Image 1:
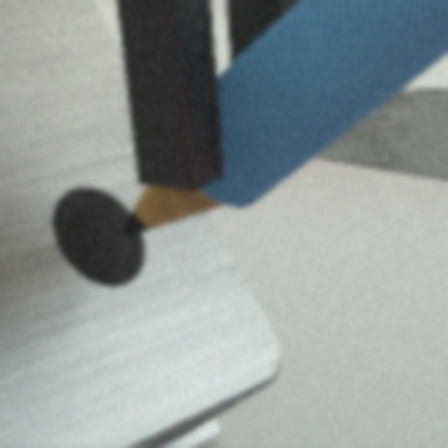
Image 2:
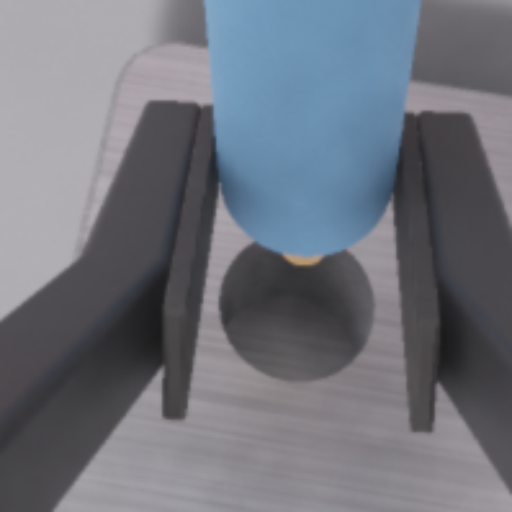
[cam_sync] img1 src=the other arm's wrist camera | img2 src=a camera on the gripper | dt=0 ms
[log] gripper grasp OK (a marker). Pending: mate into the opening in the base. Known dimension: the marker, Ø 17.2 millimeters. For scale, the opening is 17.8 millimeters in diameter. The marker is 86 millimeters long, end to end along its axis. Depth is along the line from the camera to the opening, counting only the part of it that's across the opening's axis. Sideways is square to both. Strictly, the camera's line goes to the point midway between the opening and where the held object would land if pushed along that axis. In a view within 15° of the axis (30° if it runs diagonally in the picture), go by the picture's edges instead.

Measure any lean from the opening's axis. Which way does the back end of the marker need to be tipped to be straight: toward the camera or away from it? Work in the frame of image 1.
The back end needs to be tipped toward the camera.
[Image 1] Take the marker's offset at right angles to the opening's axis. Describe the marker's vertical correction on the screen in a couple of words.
Move it up
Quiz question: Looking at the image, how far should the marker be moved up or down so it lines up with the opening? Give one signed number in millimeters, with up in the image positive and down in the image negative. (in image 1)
+2.4 mm
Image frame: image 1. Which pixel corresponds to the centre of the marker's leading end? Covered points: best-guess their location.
[127, 231]
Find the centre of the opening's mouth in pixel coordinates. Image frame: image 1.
[99, 235]
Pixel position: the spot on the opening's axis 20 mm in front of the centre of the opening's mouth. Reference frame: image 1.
[168, 175]
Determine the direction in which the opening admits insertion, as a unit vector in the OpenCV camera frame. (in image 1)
[-0.51, 0.58, 0.63]
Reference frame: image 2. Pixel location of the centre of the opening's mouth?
[297, 303]
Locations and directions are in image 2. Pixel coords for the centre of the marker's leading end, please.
[303, 262]
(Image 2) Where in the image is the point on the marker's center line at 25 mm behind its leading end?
[306, 165]
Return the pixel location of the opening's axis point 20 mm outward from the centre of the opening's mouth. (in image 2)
[310, 234]
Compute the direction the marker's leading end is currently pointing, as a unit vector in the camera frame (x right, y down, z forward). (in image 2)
[0.02, 0.57, 0.82]
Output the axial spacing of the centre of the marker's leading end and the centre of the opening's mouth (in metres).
0.0062
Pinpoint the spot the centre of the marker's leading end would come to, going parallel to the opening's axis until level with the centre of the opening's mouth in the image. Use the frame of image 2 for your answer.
[299, 283]
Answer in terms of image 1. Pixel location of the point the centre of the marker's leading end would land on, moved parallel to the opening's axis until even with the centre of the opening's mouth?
[107, 248]
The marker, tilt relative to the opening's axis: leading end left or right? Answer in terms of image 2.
Right
